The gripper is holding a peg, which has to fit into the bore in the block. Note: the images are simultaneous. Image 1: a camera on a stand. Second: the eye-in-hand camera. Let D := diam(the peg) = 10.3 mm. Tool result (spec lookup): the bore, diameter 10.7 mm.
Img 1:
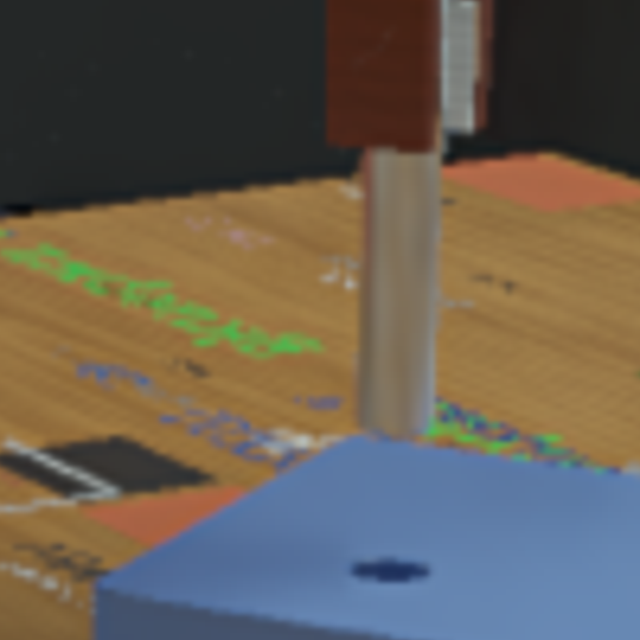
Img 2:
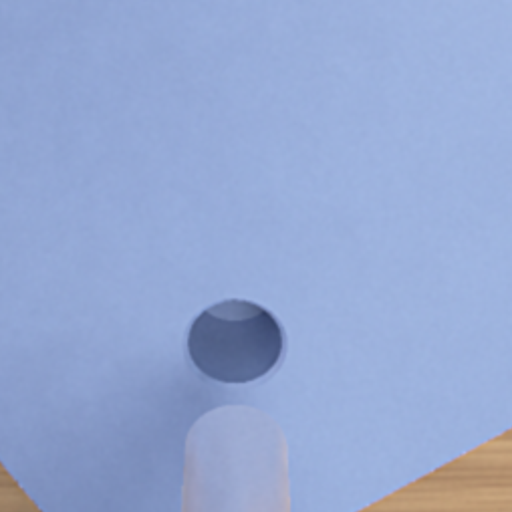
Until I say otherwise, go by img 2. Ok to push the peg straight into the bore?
Yes. It's lined up and straight, so slide it straight in.
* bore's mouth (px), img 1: (388, 568)
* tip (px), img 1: (393, 428)
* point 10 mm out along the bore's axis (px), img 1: (391, 495)
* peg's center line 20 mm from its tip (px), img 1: (398, 279)
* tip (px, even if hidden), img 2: (235, 445)
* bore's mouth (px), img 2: (234, 345)
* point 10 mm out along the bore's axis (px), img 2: (235, 394)
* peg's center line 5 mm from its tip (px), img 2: (235, 474)
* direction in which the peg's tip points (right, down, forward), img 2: [0.00, -0.34, 0.94]
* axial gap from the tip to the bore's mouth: 19 mm
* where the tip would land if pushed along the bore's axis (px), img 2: (235, 345)
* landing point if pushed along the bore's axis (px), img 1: (388, 568)
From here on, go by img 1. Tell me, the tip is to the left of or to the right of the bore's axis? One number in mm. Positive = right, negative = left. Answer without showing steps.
0
